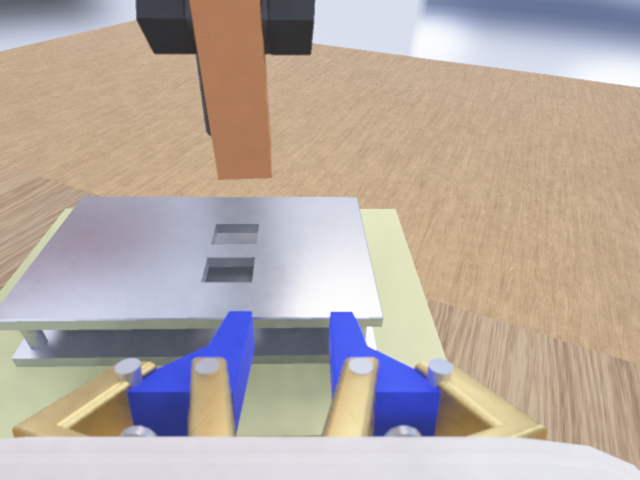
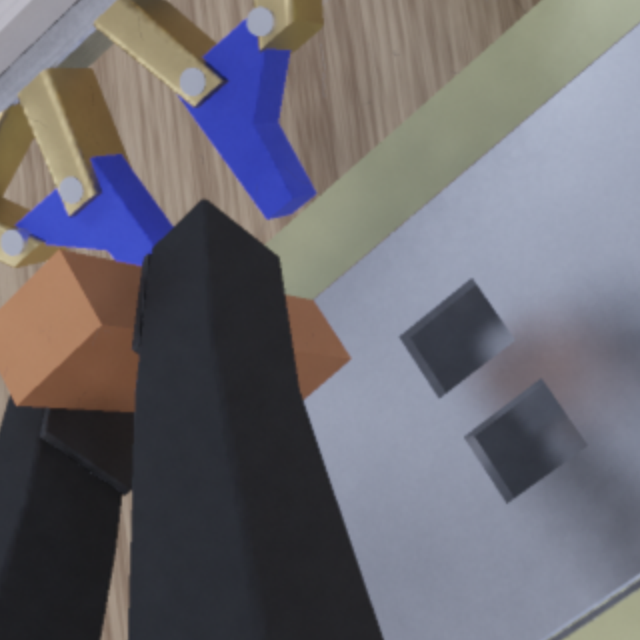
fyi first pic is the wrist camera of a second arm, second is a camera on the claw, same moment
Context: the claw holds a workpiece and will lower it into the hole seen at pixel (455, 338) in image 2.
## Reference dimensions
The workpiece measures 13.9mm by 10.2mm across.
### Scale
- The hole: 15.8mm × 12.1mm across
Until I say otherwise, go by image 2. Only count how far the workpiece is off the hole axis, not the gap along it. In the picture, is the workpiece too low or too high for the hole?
It's too low in the picture.
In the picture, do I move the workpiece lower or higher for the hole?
Move it higher in the picture.
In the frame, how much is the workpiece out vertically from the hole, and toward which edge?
4.6 mm, toward the bottom edge
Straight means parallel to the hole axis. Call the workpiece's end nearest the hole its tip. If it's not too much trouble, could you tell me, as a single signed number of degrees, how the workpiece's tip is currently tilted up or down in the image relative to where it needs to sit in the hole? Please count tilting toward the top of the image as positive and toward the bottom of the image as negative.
-2°
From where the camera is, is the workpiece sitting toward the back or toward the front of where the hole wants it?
back
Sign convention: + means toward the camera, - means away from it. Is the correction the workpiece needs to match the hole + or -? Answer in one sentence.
The correction is +.
